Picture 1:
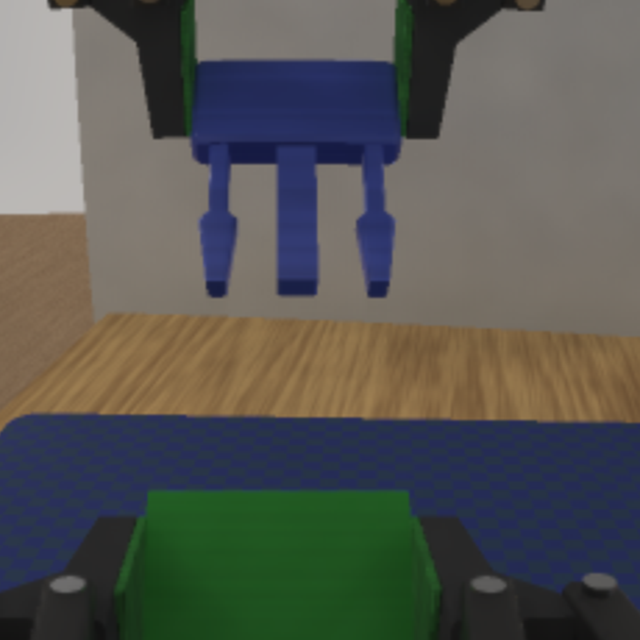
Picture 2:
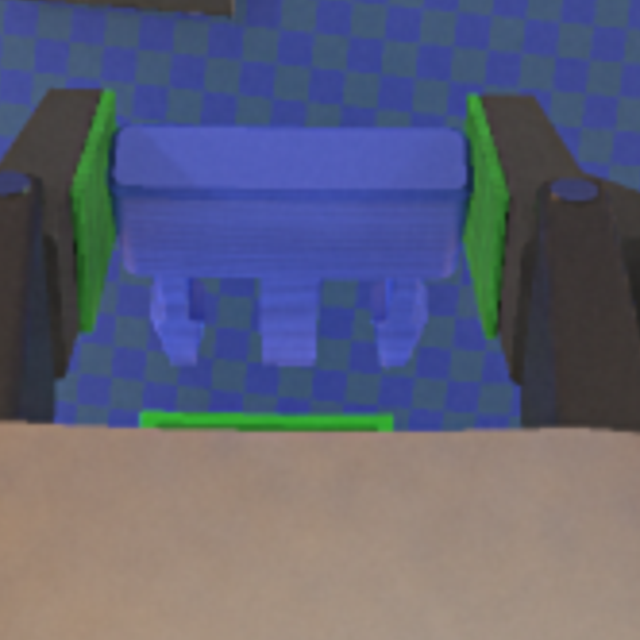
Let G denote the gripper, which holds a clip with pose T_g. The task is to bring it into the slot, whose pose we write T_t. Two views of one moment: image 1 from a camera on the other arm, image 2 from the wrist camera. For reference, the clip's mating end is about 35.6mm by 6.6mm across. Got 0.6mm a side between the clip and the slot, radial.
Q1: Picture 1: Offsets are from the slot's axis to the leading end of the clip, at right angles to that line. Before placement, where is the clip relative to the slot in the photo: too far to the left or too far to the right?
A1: It's too far to the right.
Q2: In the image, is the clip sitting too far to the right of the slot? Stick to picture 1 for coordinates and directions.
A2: Yes
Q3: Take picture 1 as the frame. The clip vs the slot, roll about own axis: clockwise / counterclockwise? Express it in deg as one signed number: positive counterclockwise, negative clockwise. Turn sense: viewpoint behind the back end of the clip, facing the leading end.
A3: 0
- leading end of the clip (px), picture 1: (297,288)
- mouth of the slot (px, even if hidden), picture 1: (278,499)
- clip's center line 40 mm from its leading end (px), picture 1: (295,105)
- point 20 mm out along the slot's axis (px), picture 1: (278,383)
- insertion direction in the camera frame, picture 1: [0.00, 0.95, -0.32]
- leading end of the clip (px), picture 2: (288,345)
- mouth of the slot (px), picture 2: (266,447)
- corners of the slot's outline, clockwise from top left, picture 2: (153,422), (380,425), (381,469), (151,466)
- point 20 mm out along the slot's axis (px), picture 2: (265,401)
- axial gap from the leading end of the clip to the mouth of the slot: 38.3 mm
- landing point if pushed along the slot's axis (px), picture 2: (287,440)
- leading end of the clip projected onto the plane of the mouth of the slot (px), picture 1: (299,501)
